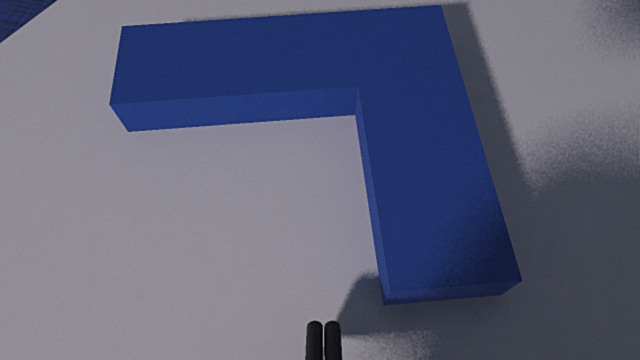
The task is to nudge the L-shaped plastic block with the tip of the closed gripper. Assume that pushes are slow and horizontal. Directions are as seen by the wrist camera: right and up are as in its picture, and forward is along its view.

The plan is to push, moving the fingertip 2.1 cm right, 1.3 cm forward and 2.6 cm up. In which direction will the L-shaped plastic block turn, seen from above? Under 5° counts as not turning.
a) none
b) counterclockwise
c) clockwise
b
